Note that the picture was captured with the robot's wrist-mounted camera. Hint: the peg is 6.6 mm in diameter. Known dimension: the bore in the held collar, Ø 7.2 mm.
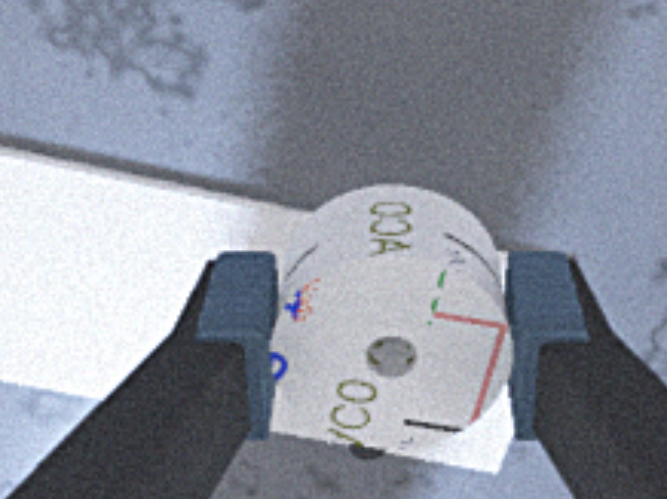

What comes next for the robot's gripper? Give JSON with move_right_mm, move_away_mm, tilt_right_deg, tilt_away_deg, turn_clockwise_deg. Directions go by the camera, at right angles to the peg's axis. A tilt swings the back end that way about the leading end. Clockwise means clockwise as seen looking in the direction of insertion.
{"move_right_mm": -3.4, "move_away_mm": 35.8, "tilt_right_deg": 0, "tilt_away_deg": 0, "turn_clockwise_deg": 0}
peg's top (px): [367, 450]
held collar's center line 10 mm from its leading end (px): [391, 318]
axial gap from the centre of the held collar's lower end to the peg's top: 1.1 mm
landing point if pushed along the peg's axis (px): [391, 273]
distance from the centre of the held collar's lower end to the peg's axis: 36.0 mm
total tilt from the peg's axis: 0°
